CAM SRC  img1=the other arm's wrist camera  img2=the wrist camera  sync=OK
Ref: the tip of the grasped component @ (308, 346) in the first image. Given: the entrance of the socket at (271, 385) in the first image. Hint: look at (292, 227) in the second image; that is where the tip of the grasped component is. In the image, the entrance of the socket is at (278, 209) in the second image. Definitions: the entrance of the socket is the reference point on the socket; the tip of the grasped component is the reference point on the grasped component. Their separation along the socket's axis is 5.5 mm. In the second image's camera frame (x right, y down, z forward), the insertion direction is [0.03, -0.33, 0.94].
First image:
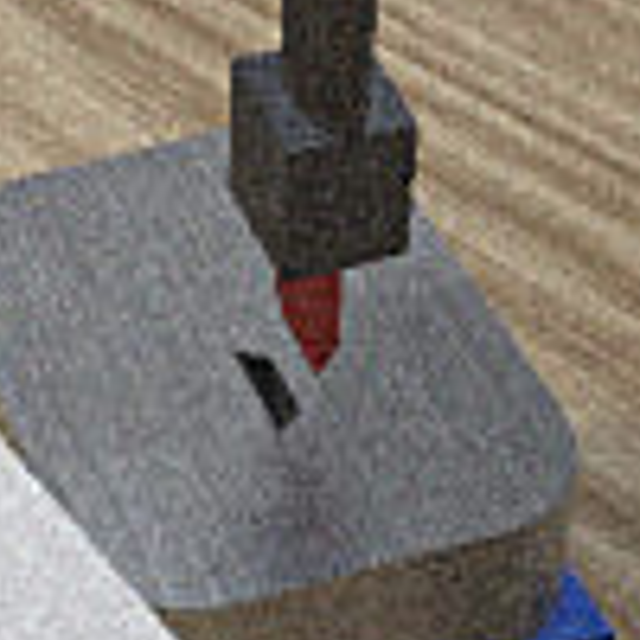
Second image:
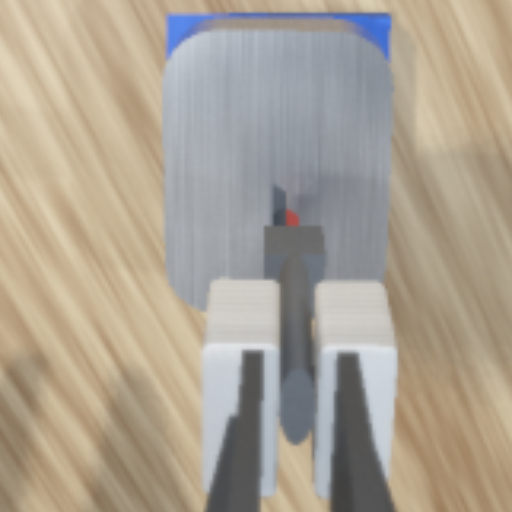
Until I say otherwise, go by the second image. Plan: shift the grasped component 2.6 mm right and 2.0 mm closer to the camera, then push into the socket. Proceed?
No. That move goes the wrong way. Swing the grasped component's back end 3° closer to the camera, pivoting on its leading end. Shift the grasped component 2.6 mm left and 2.0 mm closer to the camera. Then slide it straight in.
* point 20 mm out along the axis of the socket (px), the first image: (273, 211)
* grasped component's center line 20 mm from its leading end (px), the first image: (319, 172)
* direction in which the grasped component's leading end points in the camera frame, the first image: [0.08, 0.72, 0.69]
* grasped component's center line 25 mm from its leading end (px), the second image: (293, 278)
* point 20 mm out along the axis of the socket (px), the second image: (278, 243)
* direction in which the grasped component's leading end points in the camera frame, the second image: [0.02, -0.37, 0.93]
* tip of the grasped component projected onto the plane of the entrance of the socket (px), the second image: (291, 219)
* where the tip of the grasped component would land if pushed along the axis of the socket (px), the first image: (307, 392)
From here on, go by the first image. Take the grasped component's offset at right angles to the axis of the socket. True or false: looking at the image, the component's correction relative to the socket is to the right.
False
